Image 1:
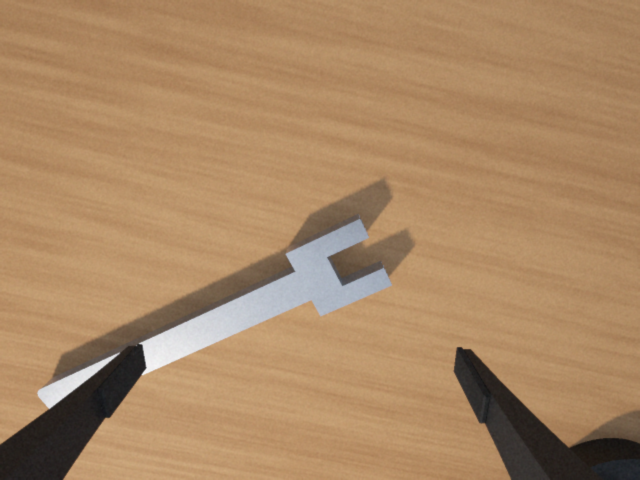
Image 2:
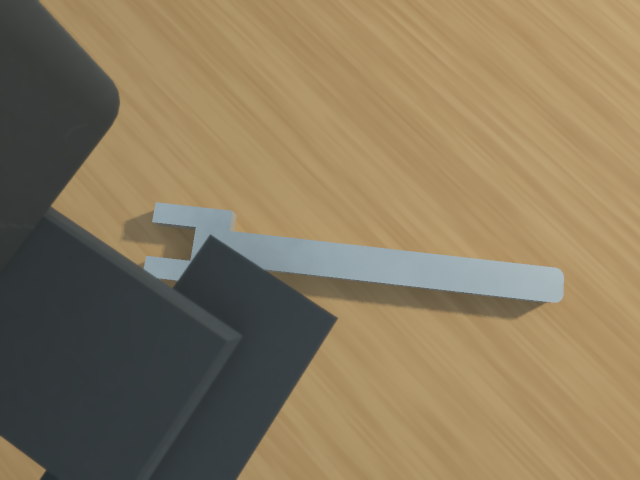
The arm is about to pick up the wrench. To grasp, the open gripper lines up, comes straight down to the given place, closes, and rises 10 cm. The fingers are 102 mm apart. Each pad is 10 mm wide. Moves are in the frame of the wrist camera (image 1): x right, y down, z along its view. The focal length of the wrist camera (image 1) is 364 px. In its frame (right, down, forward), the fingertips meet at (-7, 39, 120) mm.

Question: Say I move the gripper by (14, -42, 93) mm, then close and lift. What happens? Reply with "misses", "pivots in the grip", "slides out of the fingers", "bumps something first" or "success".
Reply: pivots in the grip

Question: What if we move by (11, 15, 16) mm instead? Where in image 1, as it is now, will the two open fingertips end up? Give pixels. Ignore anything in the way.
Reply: (194, 381) and (468, 384)

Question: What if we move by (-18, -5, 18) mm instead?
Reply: (120, 326) and (388, 328)

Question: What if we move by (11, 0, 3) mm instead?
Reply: (181, 352) and (483, 355)
